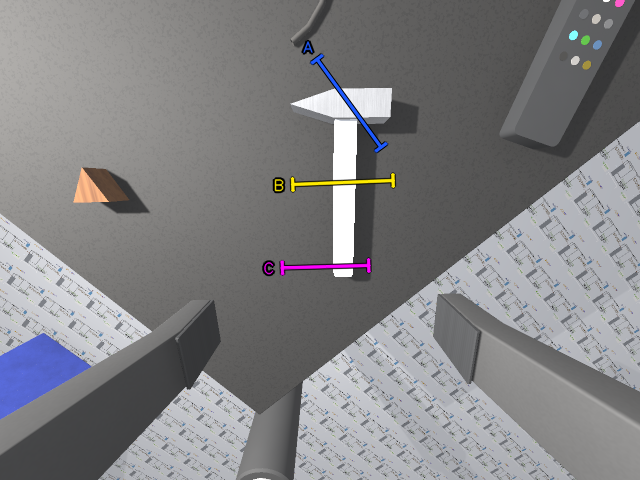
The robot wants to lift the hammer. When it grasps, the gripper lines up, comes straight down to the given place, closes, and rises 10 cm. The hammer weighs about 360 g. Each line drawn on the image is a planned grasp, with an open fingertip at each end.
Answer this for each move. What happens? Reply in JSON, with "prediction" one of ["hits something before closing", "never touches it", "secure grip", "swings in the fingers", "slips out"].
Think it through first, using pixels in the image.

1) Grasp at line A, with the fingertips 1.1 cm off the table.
Open fingertips: (317, 59) and (381, 147)
Way in: clear.
The fingers overlap it by 1.3 cm from their tips.
Width at the pads: 4.4 cm
Once gripped, the pads press on it about 30° from head-on.
Weight: about 360 g
Center of mass: (348, 118), 0.9 cm horizontally from the middle of where it's gripped
The pads can hold that.
Answer: {"prediction": "secure grip"}
